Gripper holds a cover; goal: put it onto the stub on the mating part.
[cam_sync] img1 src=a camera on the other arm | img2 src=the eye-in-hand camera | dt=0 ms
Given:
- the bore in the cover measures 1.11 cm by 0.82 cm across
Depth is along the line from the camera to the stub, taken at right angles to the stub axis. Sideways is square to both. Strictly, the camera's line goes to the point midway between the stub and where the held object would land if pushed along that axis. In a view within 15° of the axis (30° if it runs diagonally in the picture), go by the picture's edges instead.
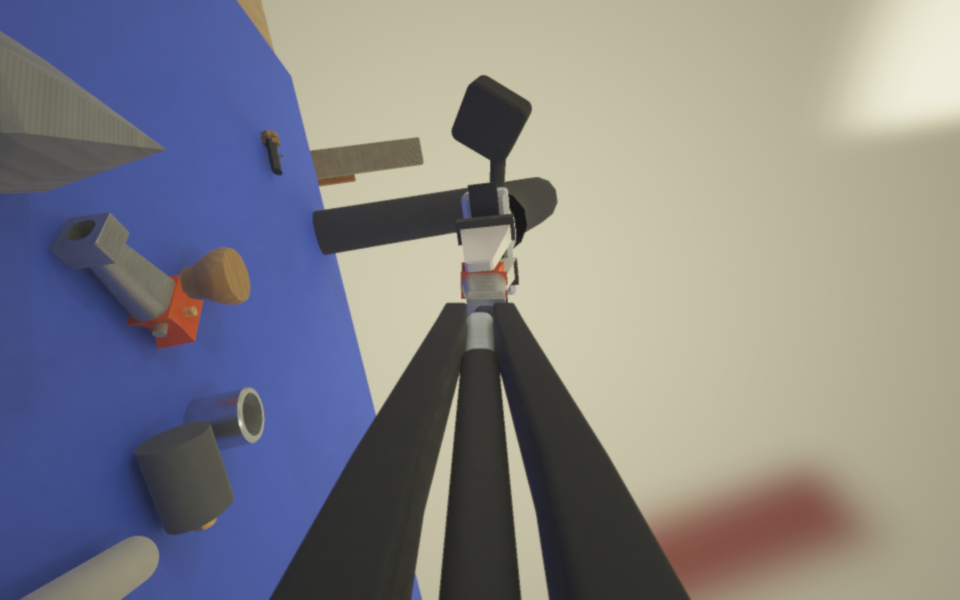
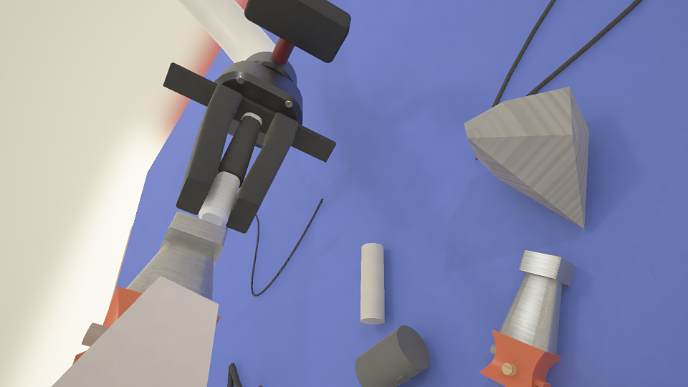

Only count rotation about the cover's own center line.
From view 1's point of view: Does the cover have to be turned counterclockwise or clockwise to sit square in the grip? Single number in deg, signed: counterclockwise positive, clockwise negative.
7

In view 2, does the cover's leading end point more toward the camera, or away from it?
away

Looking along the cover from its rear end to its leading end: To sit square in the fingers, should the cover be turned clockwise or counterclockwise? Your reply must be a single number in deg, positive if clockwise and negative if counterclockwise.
7
